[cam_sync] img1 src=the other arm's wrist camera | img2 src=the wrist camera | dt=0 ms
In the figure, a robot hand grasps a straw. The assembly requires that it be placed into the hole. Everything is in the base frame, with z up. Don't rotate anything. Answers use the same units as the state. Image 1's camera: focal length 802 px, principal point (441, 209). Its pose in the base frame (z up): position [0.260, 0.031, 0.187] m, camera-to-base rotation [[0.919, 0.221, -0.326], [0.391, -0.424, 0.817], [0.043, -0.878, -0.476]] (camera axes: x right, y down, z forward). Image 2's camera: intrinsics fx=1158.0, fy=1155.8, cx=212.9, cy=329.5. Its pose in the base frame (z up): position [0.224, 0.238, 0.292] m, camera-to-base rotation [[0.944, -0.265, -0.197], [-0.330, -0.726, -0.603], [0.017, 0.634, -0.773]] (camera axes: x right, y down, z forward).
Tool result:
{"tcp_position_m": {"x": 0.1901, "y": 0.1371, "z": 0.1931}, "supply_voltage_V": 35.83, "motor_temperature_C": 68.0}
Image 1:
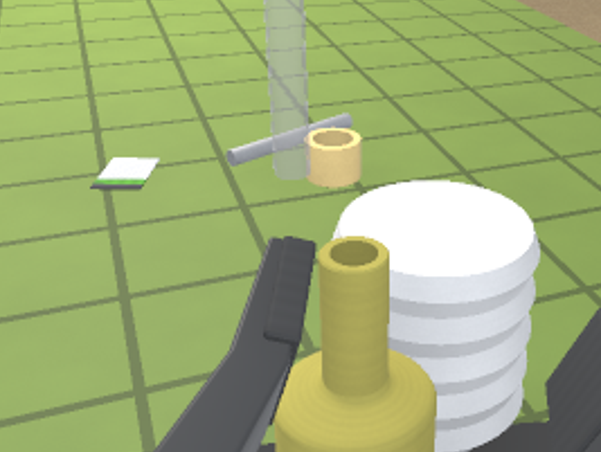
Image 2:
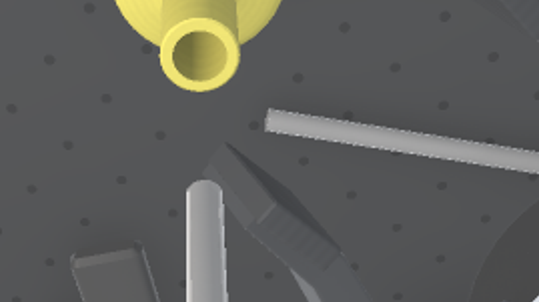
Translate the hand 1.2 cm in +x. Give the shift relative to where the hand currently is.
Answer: {"x": 0.0120, "y": 0.0000, "z": 0.0000}
